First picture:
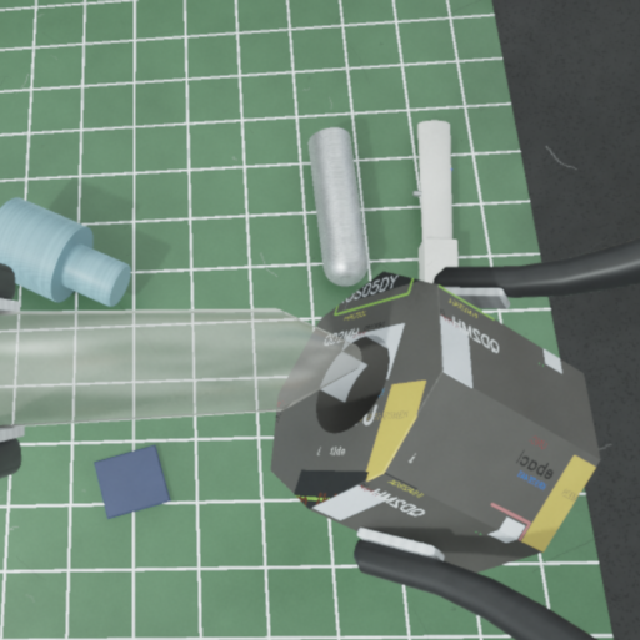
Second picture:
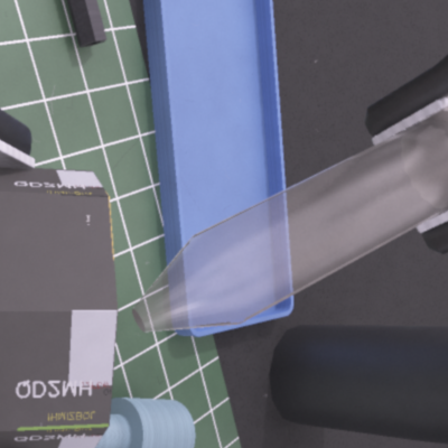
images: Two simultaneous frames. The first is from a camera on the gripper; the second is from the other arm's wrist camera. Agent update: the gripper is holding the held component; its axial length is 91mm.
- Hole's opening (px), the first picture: (351, 383)
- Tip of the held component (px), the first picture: (354, 357)
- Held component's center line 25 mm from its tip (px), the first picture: (242, 361)
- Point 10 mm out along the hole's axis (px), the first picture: (314, 364)
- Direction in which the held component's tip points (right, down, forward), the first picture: [0.94, -0.03, 0.34]
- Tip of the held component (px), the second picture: (138, 320)
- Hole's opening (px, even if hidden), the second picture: (94, 311)
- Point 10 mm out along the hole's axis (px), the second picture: (142, 311)
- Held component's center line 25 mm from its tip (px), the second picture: (245, 264)
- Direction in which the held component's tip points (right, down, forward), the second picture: [-0.85, 0.45, -0.29]
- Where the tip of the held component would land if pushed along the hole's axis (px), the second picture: (101, 320)
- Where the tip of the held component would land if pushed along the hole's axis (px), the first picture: (381, 372)
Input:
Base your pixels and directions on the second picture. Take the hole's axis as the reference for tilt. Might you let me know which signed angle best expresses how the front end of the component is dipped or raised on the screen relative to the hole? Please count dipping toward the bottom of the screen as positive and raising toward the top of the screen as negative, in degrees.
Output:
+27°
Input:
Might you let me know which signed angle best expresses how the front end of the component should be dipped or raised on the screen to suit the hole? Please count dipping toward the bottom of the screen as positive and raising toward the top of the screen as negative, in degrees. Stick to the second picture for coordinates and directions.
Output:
-27°
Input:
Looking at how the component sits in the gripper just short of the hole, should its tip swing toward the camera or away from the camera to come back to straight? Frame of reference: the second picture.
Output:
Its tip should swing 4° away from the camera.
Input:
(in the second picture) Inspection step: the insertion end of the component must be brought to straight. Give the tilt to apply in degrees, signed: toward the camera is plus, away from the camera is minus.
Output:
-4°
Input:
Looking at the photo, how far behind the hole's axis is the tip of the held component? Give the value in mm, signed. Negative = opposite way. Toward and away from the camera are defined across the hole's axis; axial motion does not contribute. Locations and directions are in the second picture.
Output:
-9.3
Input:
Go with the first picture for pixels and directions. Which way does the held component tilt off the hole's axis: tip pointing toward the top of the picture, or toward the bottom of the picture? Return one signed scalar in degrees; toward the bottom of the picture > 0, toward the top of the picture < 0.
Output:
-26
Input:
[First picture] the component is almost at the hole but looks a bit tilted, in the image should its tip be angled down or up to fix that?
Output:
its tip should be angled down.
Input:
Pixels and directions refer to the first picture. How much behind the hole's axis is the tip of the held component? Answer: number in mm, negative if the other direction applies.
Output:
-7.9
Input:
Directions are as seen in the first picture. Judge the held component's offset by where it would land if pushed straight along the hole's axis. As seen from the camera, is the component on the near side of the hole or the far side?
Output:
near
